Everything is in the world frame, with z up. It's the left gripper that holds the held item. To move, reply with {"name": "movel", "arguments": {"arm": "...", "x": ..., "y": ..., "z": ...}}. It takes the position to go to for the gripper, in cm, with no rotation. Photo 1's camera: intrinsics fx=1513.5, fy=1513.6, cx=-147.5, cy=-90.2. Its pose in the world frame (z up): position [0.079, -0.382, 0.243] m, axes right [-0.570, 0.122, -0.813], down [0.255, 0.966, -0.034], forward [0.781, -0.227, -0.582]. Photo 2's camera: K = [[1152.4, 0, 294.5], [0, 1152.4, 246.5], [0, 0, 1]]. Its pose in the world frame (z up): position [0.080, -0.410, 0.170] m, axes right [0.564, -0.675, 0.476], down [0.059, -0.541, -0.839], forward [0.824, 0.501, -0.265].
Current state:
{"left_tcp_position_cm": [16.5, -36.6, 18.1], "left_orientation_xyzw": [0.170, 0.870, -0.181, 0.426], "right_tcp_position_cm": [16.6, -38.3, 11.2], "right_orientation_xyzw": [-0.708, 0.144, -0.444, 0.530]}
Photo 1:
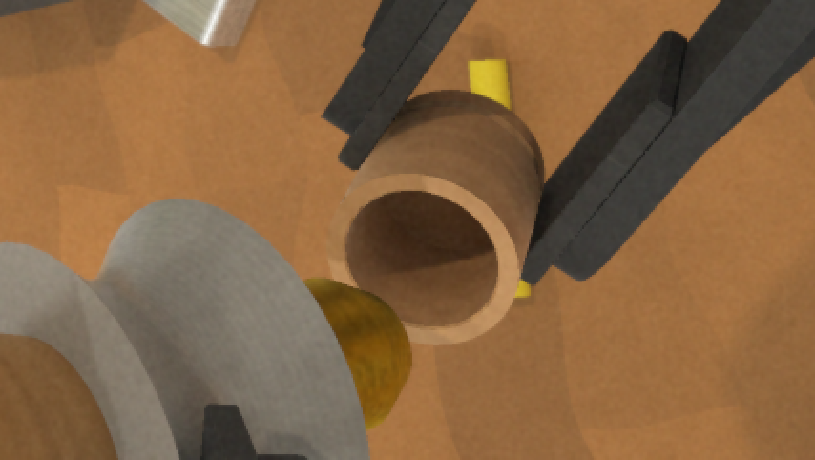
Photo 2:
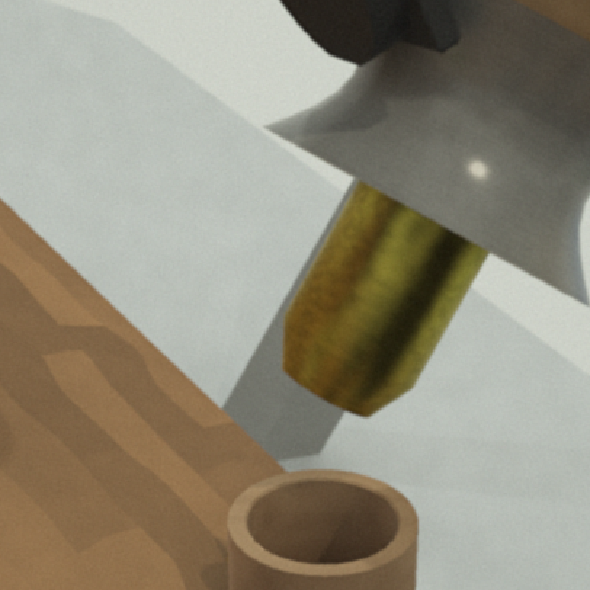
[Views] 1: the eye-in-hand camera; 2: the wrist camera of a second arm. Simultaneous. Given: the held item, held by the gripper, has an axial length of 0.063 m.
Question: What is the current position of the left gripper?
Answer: [16.5, -36.6, 18.1]

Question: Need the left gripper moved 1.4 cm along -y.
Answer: {"name": "movel", "arguments": {"arm": "left", "x": 16.5, "y": -38.0, "z": 18.1}}

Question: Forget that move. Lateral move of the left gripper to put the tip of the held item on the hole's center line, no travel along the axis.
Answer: {"name": "movel", "arguments": {"arm": "left", "x": 16.2, "y": -36.8, "z": 18.1}}

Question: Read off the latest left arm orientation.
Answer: [0.170, 0.870, -0.181, 0.426]
